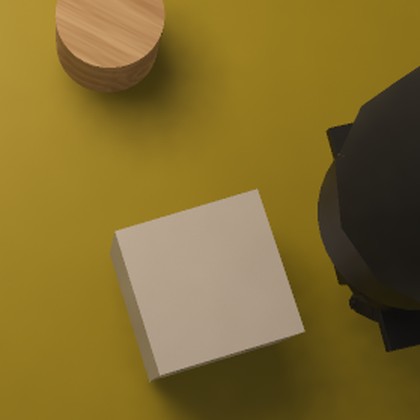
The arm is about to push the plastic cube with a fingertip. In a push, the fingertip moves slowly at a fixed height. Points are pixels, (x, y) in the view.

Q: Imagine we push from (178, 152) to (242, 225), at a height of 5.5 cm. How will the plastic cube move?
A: It slides, and turns clockwise by about 25° (seen from above).
